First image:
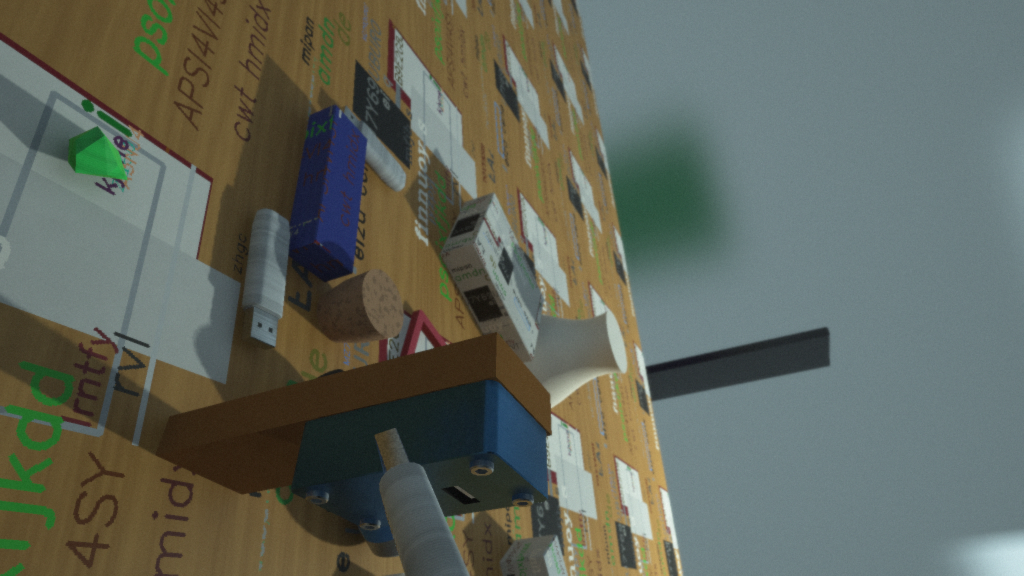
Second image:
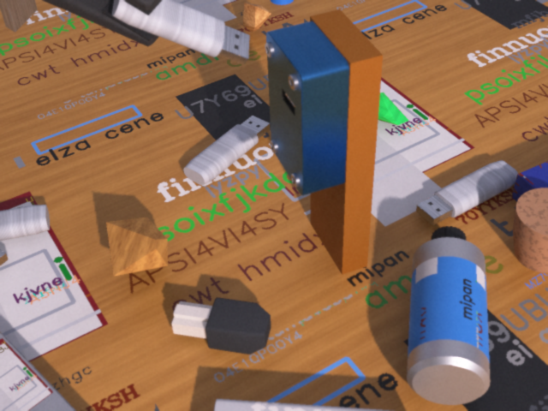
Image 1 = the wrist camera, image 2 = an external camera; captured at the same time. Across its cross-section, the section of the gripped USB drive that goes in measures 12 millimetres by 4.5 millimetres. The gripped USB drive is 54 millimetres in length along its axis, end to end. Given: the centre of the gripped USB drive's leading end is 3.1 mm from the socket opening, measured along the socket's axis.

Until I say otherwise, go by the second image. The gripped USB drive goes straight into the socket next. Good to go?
Not yet. Tilt the gripped USB drive's tail end 32° down in the image and 11° farther from the camera, pivoting on its tip. Turn it 25° counterclockwise, as seen from its tail end. Shift the gripped USB drive 23 mm down in the image and 27 mm closer to the camera. Then slide it straight in.
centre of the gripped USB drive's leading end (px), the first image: [390, 452]
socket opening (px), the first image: [461, 495]
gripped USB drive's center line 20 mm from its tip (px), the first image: [416, 524]
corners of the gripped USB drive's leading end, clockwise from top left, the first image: [373, 434], [395, 426], [405, 470], [384, 477]
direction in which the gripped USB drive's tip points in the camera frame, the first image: [-0.39, -0.43, 0.82]
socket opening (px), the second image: [288, 102]
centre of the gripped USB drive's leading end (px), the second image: [246, 50]
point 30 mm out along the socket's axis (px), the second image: [210, 122]
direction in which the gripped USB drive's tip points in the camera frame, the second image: [0.86, 0.26, 0.44]
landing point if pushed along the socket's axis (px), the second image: [254, 48]
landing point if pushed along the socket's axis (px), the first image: [392, 438]
